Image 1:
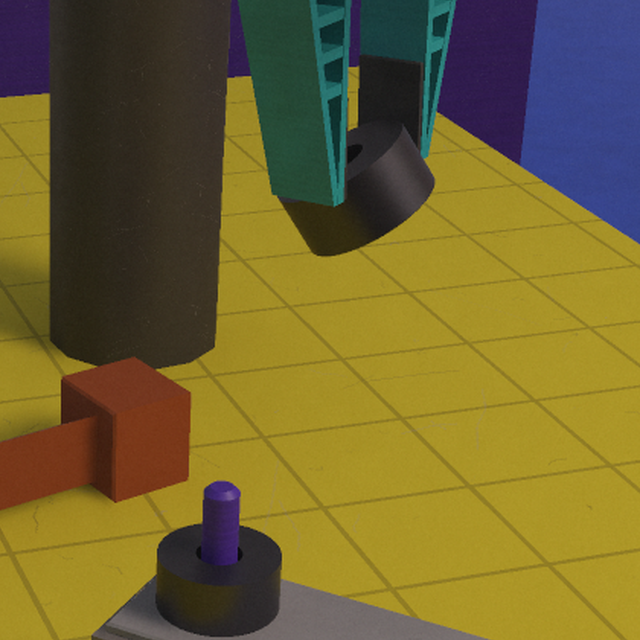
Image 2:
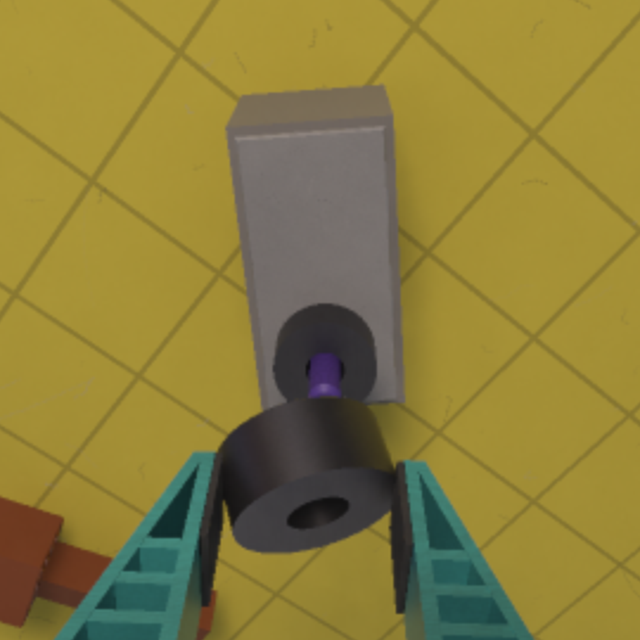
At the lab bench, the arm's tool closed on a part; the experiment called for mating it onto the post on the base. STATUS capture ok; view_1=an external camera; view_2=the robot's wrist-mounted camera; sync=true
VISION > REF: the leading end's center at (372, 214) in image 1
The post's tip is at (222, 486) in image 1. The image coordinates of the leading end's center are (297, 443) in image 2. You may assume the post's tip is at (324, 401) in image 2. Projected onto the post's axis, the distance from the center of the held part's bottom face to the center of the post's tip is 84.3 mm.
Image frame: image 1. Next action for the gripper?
Tilt the part's rear end 33 degrees right, pivoting on its leading end. Move the part 34.2 mm left and 12.3 mm to the far side. Then push it straight on.

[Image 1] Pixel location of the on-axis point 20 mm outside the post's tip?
(224, 420)

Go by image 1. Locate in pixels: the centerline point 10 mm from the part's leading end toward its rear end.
(352, 181)

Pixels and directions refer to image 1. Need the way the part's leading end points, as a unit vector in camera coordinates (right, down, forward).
[0.54, 0.77, 0.32]

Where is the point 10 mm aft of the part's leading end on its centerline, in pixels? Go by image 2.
(309, 485)

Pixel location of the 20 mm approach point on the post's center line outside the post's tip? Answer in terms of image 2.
(324, 434)

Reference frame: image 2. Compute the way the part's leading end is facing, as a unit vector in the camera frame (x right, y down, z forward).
[-0.28, -0.81, 0.51]

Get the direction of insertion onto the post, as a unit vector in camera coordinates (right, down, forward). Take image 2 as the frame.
[-0.01, -0.48, 0.88]

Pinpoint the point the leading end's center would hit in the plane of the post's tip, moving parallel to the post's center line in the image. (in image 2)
(307, 292)

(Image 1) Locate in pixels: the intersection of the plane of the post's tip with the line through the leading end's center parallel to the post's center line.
(349, 516)
